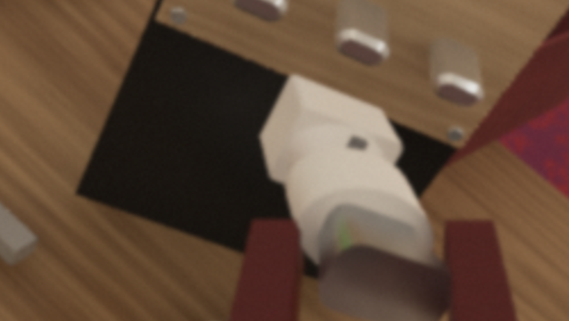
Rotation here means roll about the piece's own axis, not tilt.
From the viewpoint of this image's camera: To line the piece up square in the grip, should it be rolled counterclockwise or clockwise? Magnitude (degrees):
Counterclockwise, 28°
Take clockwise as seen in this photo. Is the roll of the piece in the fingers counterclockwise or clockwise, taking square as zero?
Clockwise
